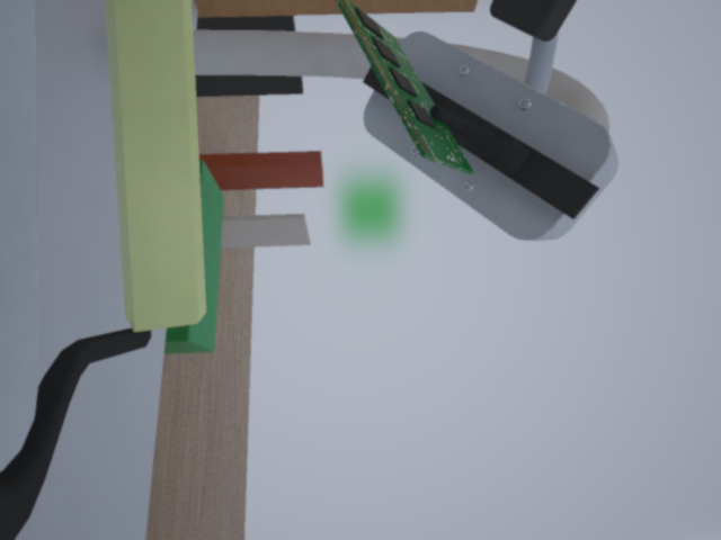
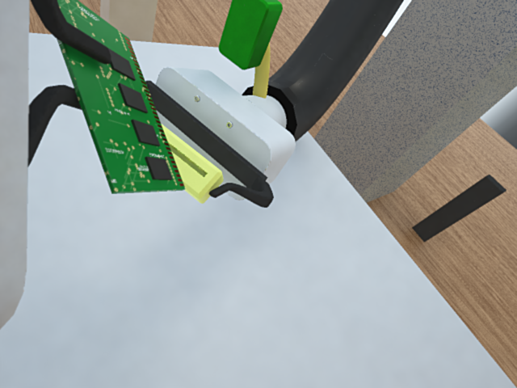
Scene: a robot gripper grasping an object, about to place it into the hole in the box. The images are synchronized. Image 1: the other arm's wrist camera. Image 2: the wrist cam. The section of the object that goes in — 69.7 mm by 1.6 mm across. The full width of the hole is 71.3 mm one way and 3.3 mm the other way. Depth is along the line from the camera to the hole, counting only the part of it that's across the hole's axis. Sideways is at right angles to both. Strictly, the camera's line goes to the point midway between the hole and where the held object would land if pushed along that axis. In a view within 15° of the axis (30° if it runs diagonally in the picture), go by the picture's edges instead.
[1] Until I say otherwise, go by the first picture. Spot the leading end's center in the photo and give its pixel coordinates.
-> (374, 67)
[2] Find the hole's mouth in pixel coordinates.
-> (189, 98)
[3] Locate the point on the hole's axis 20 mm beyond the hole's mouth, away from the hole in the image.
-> (266, 109)
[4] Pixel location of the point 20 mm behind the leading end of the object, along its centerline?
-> (404, 85)
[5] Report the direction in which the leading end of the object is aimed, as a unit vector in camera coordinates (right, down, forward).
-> [-0.57, 0.05, -0.82]
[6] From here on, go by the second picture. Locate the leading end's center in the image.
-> (155, 113)
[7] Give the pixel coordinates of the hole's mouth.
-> (161, 140)
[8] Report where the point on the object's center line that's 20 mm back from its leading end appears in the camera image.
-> (125, 100)
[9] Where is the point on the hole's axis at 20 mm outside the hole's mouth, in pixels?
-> (152, 125)
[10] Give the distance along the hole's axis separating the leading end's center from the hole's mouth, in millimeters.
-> 58.1
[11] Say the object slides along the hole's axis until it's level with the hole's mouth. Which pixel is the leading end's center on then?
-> (182, 161)
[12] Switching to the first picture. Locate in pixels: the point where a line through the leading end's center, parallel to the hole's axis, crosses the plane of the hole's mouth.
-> (184, 22)
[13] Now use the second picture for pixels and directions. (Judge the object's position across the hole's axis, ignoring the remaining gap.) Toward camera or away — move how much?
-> 18.5 mm away from the camera.
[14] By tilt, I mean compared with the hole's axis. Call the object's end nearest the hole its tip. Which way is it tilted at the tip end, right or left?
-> right
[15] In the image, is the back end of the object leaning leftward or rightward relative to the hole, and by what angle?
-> Leftward, 21°
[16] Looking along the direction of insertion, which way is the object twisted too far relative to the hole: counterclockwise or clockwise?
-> clockwise
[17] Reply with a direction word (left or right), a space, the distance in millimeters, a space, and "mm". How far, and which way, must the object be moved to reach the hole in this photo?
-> left 4.2 mm
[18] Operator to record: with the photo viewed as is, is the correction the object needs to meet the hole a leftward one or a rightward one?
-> Leftward
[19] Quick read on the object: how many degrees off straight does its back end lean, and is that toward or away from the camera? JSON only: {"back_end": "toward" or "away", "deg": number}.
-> {"back_end": "toward", "deg": 6}
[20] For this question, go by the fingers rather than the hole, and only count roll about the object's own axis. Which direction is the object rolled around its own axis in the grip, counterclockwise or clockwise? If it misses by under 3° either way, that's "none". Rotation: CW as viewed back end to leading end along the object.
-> counterclockwise
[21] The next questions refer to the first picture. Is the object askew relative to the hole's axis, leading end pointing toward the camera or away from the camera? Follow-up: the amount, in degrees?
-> 20° toward
